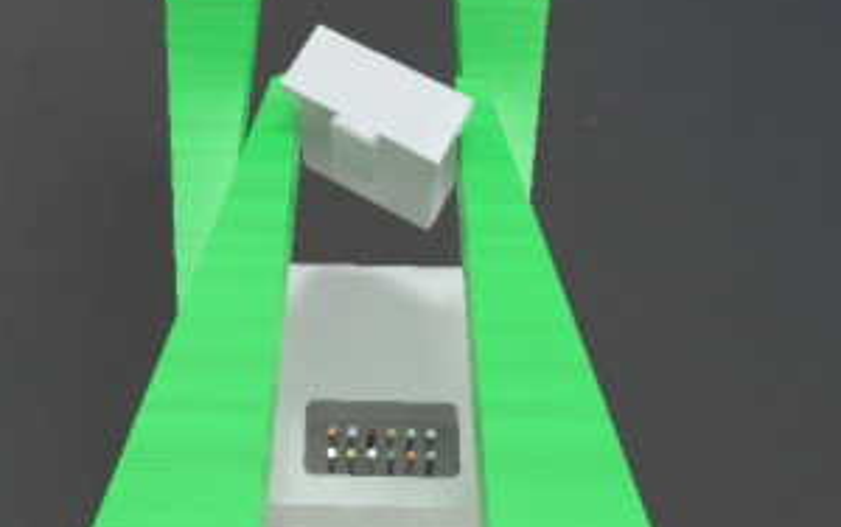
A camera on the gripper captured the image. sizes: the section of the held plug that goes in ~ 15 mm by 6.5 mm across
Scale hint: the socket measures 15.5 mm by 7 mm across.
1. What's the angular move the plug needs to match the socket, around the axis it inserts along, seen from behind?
28 degrees counterclockwise
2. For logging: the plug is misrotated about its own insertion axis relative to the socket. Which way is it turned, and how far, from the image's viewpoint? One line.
clockwise 28 degrees
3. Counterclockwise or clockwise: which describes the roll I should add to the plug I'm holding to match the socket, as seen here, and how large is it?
Counterclockwise, 28°.
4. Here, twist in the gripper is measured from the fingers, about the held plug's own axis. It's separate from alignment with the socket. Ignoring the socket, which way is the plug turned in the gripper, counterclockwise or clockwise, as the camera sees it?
It's turned clockwise in the gripper.
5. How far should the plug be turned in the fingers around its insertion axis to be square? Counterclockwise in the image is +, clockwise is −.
28°
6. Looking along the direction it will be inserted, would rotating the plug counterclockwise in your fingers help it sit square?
Yes
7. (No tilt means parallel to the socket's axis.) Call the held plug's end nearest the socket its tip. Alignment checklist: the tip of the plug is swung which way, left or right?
right
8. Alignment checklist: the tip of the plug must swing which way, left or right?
left
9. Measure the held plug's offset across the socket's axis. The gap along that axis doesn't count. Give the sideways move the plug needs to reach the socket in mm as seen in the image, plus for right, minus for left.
+2.0 mm
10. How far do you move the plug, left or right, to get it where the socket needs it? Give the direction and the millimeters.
2.0 mm right
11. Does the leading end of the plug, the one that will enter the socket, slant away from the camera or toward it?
away
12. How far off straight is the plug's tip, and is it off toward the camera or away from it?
6°, away from the camera
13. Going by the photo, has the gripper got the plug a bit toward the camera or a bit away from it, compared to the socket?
A bit away from the camera, 21.6 mm.
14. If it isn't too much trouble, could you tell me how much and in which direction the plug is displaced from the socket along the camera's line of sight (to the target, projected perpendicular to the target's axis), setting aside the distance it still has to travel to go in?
21.6 mm away from the camera
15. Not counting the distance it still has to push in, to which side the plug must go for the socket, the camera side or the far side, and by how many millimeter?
To the camera side, 21.6 mm.
